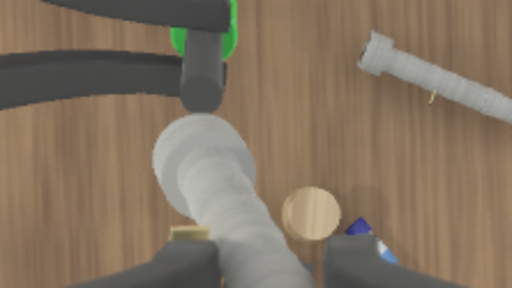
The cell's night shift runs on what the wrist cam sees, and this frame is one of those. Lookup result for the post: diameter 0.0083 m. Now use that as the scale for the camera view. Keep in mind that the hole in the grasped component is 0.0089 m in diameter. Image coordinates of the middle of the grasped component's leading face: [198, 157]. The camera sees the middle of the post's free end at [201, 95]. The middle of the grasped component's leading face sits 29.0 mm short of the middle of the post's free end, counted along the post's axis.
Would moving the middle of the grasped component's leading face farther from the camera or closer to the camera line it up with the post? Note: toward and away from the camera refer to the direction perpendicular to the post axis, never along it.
Closer
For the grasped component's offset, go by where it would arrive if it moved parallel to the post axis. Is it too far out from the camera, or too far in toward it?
Too far out from the camera, 1.4 mm.
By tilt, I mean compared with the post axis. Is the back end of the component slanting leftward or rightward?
It slants rightward.
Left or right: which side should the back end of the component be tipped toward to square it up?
Left
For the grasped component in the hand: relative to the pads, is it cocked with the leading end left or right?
Left
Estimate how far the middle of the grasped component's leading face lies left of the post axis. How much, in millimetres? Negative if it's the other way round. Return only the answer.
-0.1
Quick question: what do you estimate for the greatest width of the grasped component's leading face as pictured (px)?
92
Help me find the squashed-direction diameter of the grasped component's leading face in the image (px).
85
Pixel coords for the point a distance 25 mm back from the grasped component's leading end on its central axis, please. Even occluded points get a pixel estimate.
[229, 213]
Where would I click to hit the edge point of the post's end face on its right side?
[222, 97]
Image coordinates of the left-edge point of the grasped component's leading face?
[152, 157]
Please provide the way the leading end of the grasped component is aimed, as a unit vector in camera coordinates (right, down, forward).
[-0.35, -0.44, 0.83]
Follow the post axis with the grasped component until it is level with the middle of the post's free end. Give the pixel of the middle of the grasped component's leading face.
[201, 102]
